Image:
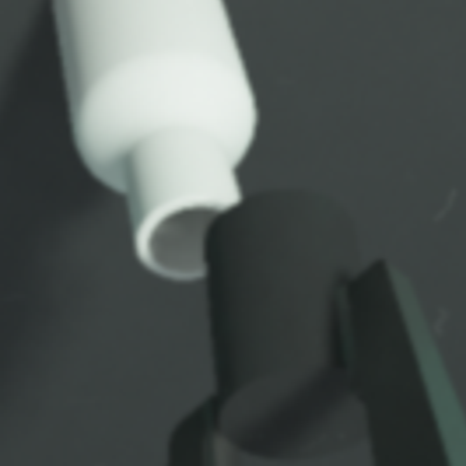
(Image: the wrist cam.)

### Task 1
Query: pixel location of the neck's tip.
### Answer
(192, 240)

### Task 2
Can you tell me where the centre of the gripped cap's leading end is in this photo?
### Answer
(279, 240)

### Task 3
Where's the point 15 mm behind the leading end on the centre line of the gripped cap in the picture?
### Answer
(291, 328)

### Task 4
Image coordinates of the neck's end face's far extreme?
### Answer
(204, 277)

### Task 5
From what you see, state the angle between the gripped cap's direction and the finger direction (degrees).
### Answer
13°

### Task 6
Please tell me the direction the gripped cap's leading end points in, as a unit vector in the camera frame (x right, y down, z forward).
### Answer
[-0.10, -0.79, 0.61]

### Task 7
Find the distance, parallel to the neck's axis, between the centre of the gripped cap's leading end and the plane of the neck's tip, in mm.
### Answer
10.1 mm

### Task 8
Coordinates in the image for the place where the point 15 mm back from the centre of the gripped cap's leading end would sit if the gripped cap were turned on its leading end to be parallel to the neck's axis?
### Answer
(303, 320)

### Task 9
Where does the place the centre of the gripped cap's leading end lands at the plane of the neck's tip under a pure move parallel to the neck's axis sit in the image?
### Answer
(264, 191)

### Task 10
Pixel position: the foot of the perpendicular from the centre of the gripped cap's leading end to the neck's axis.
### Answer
(204, 289)

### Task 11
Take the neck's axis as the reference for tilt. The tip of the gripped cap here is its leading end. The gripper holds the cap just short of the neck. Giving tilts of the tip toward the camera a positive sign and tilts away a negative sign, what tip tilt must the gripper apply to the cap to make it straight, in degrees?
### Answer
-4°

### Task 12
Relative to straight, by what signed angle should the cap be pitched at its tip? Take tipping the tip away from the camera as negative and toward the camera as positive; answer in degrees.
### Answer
-4°

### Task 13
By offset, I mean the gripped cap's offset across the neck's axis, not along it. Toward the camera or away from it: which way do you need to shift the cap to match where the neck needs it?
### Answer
Away

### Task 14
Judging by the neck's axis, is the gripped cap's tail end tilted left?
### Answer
yes

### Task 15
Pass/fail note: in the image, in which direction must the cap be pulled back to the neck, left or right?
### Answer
Left

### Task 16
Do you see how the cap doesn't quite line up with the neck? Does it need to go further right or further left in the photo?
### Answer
It needs to go further left.
